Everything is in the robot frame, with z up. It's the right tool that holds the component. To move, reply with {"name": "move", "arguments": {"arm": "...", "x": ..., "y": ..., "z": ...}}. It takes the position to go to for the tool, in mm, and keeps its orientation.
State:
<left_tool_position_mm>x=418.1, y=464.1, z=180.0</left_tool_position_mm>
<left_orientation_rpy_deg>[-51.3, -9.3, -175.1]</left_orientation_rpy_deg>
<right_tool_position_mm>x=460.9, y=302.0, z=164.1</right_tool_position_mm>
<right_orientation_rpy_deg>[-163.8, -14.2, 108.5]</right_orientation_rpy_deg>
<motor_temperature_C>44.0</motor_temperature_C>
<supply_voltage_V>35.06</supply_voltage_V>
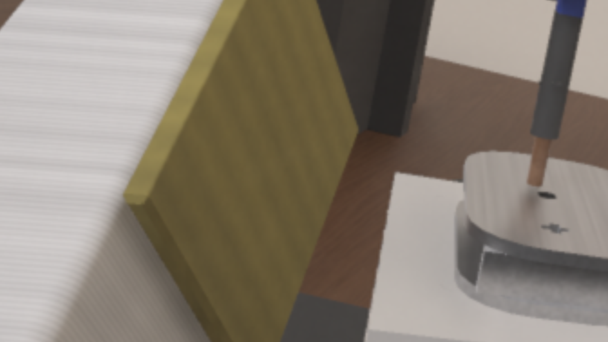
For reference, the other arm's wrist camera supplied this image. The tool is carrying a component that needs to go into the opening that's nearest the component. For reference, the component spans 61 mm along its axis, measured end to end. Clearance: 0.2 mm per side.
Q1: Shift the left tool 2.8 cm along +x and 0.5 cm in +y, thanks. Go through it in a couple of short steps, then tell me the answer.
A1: Now at x=418.1, y=464.1, z=180.0
Move by x=28.0, y=5.0, z=0.0
x: 418.1 + 28.0 = 446.1
y: 464.1 + 5.0 = 469.1
z: 180.0 + 0.0 = 180.0
So: {"name": "move", "arguments": {"arm": "left", "x": 446.1, "y": 469.1, "z": 180.0}}
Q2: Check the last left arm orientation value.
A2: [-51.3, -9.3, -175.1]
